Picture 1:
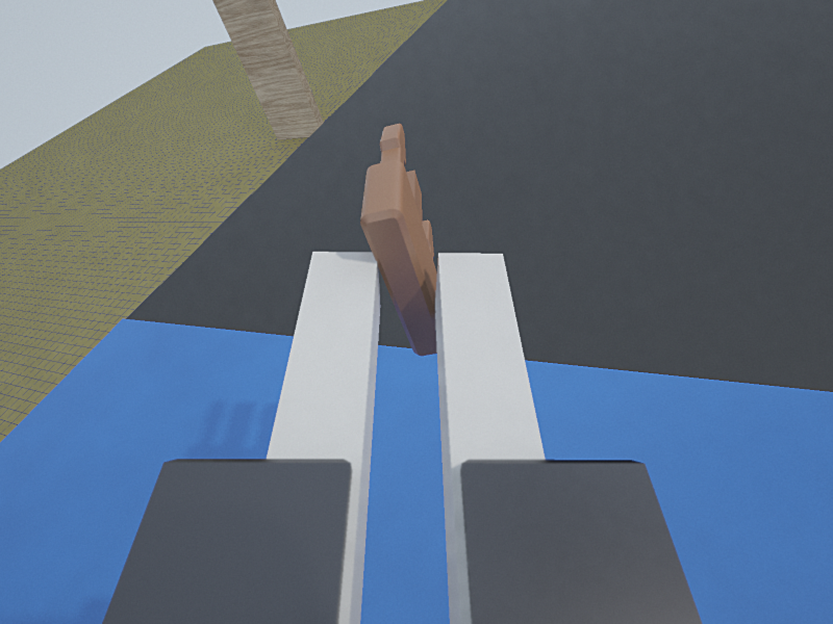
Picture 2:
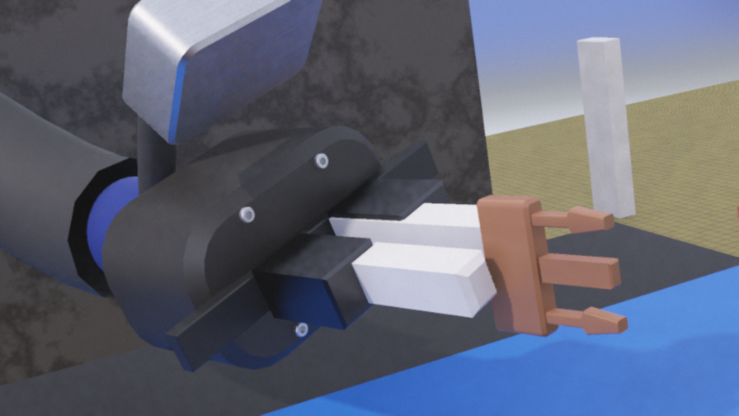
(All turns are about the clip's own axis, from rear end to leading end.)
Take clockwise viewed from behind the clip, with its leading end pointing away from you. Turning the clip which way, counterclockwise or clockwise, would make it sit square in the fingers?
clockwise

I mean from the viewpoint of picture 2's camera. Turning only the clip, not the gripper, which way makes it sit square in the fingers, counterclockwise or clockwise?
counterclockwise

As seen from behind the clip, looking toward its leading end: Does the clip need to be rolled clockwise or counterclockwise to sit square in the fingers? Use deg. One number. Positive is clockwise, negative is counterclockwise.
16

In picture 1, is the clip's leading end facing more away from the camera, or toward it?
away
